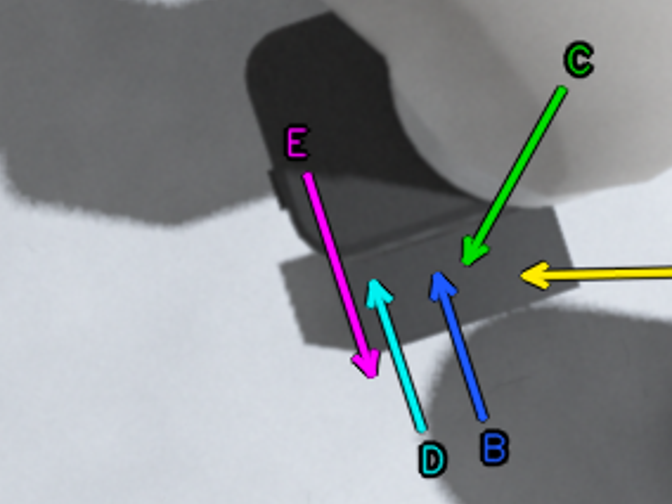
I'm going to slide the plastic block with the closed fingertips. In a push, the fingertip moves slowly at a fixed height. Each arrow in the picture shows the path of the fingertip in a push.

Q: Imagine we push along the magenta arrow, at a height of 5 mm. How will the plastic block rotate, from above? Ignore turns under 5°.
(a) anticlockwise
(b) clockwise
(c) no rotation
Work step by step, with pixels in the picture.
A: The push goes from (307, 175) to (371, 373).
In the picture, it goes mostly down.
The center of mass is at (453, 280).
The push's line passes left of the center of mass.
Pushing down, left of the center of mass, turns it counterclockwise.
Answer: a
